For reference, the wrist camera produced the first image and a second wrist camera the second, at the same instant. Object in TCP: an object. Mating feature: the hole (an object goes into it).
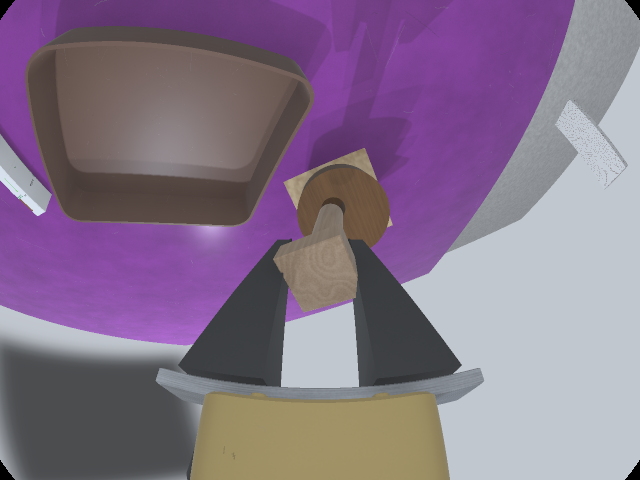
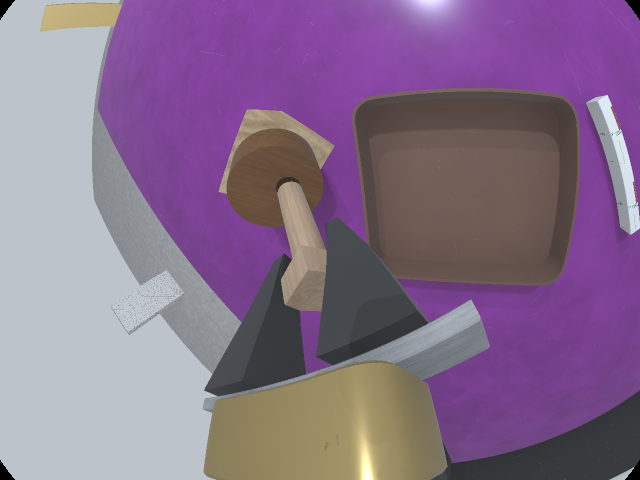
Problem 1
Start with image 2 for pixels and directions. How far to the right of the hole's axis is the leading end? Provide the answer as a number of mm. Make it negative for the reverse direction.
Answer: +0.9

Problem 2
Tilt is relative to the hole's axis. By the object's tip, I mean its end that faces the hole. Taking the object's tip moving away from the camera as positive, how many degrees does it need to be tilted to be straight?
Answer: -3.1°

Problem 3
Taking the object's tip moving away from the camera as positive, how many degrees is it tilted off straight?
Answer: 3.1°

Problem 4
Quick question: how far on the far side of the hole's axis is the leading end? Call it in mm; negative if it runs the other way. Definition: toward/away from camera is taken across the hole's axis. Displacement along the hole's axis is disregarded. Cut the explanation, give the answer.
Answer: -3.0

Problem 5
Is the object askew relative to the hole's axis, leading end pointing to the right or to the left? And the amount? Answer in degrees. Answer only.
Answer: Left, 4.3°
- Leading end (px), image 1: (330, 215)
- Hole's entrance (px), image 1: (333, 209)
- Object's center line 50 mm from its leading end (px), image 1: (326, 240)
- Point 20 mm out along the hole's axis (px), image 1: (334, 216)
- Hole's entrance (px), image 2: (288, 187)
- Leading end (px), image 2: (290, 192)
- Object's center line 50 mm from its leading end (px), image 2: (303, 236)
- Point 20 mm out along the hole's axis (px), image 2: (290, 202)
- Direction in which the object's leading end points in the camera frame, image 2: [-0.26, -0.67, 0.70]
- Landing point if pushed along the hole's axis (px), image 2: (288, 184)
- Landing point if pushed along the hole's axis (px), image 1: (330, 211)
